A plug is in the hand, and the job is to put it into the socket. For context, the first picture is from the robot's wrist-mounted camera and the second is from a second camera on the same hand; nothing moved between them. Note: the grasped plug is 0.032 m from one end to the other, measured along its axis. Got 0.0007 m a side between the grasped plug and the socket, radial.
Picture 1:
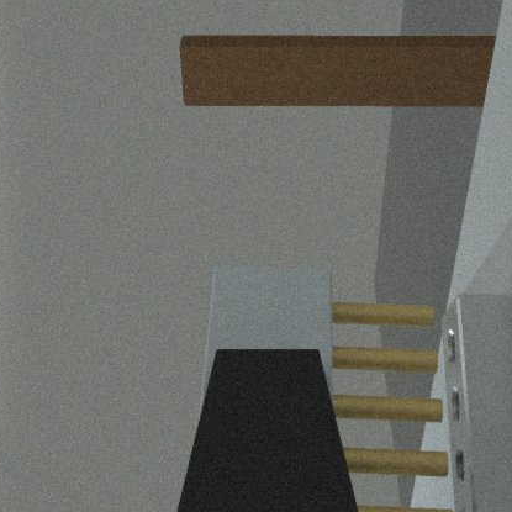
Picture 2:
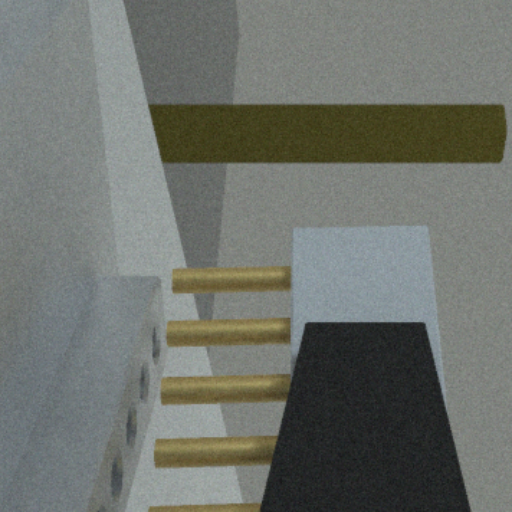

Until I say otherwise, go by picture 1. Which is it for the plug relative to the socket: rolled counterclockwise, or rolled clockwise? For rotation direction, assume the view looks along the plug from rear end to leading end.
counterclockwise
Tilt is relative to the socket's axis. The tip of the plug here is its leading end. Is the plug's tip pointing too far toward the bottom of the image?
Yes
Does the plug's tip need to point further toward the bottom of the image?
No
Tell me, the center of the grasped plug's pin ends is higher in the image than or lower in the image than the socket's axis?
higher
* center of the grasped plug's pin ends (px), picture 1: [441, 410]
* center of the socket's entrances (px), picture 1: [459, 465]
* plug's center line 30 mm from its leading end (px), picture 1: [221, 401]
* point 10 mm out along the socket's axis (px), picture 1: [385, 465]
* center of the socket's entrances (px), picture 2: [131, 427]
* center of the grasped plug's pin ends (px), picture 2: [162, 391]
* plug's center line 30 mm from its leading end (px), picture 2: [419, 384]
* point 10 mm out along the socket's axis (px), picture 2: [222, 427]
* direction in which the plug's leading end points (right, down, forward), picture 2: [-1.00, 0.02, -0.04]
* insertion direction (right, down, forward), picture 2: [-1.00, 0.00, 0.00]
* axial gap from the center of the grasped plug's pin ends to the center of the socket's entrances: 0.0021 m
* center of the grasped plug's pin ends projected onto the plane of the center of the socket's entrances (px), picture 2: [144, 391]
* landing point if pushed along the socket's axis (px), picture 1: [456, 410]
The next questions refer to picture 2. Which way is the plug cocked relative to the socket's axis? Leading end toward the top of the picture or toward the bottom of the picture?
down
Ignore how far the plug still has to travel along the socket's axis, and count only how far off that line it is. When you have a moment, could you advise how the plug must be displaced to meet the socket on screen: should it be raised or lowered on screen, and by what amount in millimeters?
Lowered, 4.0 mm
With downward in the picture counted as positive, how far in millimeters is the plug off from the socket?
-4.0 mm
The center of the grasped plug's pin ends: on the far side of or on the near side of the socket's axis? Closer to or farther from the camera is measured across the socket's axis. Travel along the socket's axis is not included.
far side
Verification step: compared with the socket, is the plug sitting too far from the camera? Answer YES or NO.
YES
